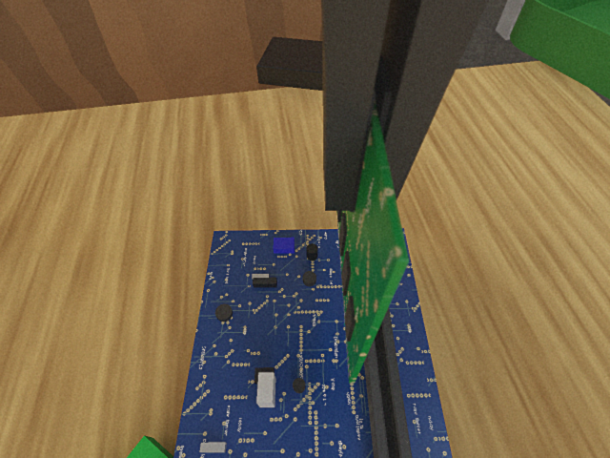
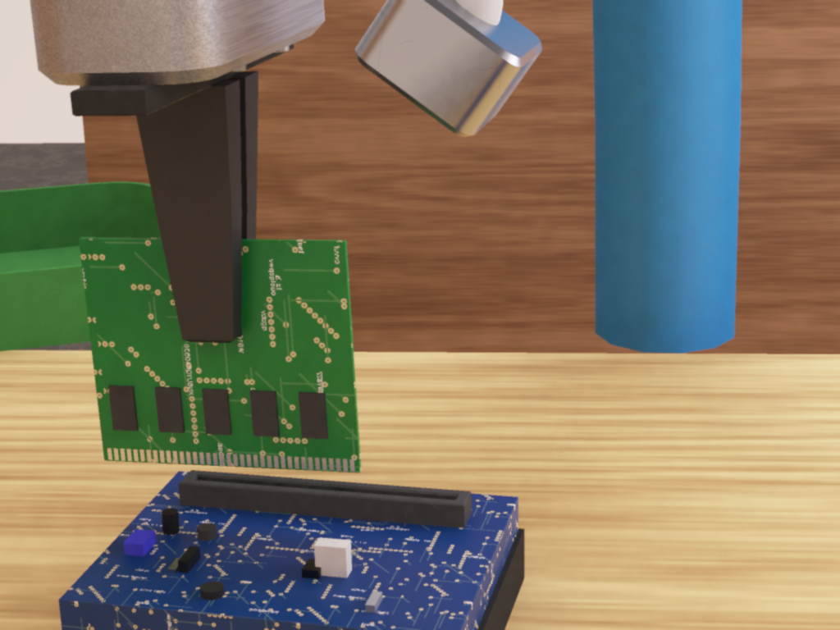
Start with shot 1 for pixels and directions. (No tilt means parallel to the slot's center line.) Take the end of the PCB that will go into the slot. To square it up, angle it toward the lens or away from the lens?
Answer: Away from the lens
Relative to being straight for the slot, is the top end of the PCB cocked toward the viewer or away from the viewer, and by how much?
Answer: Away from the viewer, 2°
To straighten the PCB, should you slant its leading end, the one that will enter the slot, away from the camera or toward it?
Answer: away
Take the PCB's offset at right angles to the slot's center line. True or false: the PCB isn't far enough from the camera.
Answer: False
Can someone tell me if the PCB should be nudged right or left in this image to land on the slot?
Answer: It should be nudged right.
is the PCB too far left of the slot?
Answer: yes
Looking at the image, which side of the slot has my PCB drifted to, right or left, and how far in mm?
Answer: Left, 18.8 mm
